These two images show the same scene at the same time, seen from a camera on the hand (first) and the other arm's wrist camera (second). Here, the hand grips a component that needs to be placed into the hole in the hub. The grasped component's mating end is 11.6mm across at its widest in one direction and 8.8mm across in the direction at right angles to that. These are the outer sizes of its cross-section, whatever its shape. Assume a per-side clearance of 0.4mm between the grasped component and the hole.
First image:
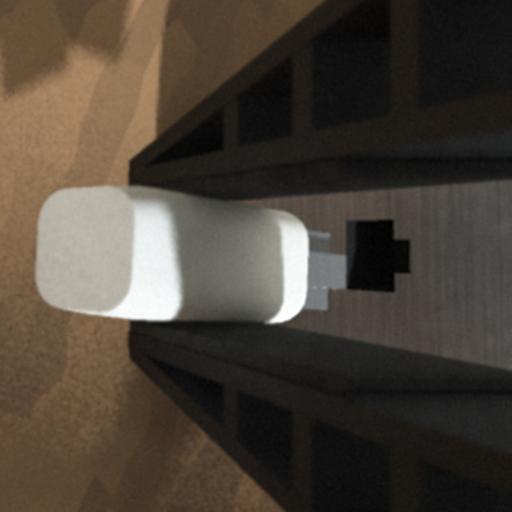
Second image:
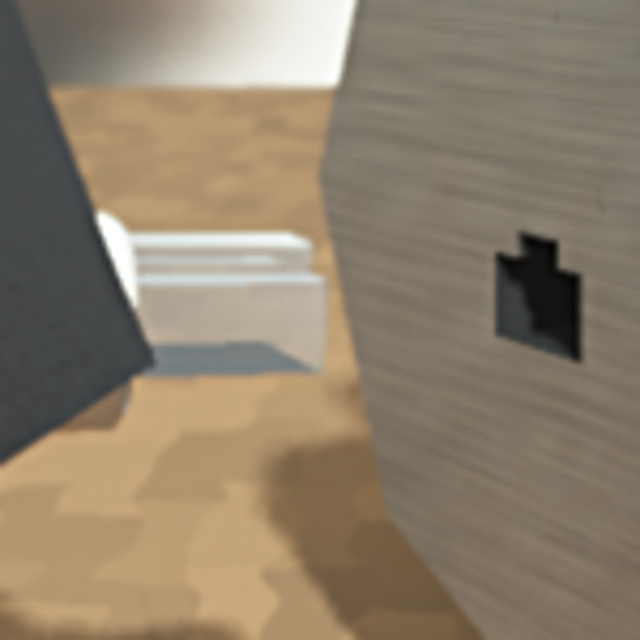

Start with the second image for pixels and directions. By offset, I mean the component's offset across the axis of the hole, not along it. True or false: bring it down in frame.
True
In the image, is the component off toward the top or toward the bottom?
Top
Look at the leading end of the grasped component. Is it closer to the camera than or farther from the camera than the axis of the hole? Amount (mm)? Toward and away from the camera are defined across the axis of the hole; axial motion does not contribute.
closer, 2 mm
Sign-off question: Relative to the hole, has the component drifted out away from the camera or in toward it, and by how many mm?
In toward the camera, 2 mm
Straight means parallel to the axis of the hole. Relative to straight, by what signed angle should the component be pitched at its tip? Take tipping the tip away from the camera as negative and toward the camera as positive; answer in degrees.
-5°
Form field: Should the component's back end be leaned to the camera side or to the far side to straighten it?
The back end should be leaned 5° to the camera side.
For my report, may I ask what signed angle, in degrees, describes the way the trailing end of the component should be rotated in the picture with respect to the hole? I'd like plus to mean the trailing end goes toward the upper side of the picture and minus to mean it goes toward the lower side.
-6°
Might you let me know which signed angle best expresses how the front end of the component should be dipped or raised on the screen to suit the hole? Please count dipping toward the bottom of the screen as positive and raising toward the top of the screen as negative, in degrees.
-6°
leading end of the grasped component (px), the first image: (305, 270)
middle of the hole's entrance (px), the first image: (369, 255)
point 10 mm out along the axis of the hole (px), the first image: (335, 258)
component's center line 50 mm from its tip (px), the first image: (93, 249)
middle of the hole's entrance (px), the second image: (537, 306)
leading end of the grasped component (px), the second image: (297, 312)
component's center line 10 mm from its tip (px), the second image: (170, 315)
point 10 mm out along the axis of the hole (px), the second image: (432, 320)
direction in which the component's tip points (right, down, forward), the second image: [0.87, -0.04, 0.50]
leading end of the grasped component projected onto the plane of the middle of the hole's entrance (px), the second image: (547, 280)
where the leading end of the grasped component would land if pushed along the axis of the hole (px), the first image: (385, 264)
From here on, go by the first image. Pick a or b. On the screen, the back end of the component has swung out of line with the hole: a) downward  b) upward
b
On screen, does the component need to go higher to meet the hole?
Yes
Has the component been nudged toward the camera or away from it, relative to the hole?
Toward it
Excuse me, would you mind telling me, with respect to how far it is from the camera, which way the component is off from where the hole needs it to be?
Too near the camera
